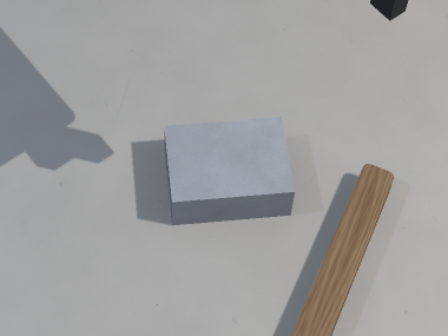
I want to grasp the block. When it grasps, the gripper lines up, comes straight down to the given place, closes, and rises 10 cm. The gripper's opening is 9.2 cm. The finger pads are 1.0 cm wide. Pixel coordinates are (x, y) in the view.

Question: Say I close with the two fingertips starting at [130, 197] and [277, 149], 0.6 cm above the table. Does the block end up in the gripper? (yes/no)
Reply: no
